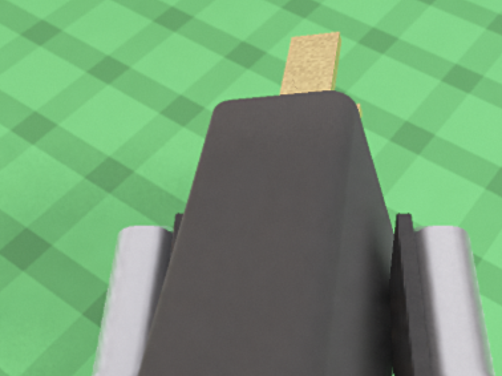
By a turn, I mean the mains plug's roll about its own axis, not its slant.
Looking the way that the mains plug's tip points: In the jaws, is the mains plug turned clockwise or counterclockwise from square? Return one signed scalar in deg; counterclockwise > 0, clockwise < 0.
+14.4

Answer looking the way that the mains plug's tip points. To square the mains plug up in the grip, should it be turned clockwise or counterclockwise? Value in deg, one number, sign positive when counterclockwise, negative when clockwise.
-14.4

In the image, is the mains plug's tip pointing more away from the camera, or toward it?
Away

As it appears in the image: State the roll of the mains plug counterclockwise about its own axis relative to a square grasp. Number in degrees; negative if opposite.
+14.4
